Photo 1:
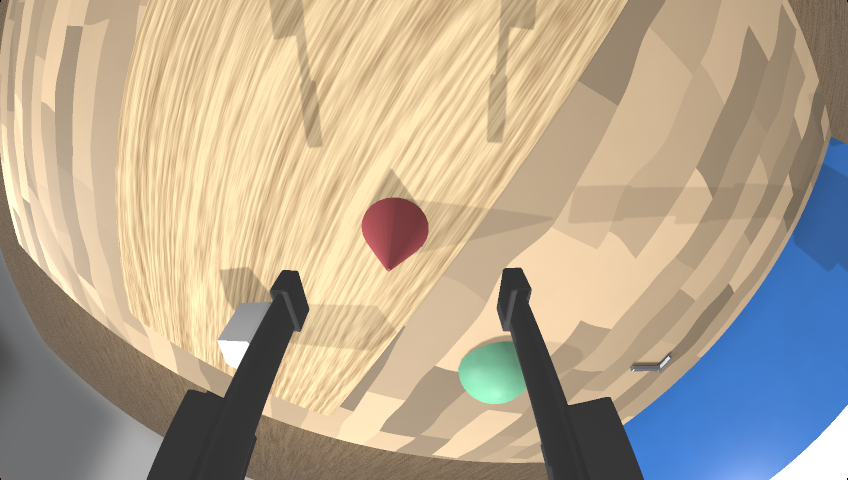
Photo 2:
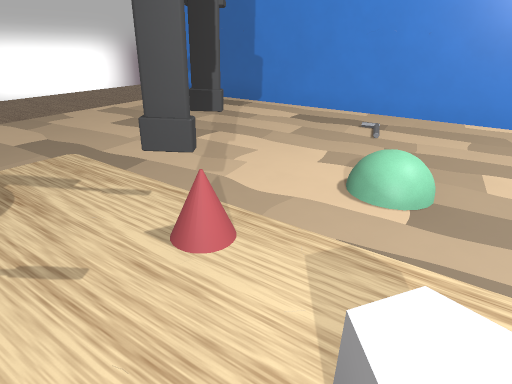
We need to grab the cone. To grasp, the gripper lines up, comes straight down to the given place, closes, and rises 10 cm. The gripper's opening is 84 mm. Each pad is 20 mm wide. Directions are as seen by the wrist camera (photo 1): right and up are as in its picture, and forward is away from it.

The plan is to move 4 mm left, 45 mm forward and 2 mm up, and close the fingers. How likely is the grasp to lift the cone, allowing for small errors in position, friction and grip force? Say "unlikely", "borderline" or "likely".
borderline

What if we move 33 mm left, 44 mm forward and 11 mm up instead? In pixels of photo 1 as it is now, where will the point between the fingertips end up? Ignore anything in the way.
(348, 258)

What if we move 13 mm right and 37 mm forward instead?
(429, 280)

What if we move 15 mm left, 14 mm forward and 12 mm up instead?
(368, 260)

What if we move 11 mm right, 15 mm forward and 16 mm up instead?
(426, 251)

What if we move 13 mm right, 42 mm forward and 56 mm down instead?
(429, 372)

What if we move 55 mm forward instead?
(406, 276)
